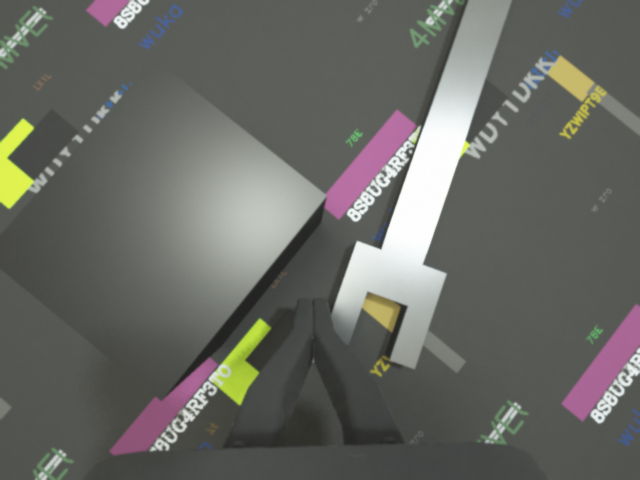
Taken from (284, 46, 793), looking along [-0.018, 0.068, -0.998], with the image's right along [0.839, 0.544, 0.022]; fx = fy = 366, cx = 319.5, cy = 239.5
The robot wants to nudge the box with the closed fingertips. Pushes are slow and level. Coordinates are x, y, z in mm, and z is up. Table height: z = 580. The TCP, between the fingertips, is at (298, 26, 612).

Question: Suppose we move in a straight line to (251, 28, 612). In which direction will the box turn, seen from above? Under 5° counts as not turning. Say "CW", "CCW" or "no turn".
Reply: no turn
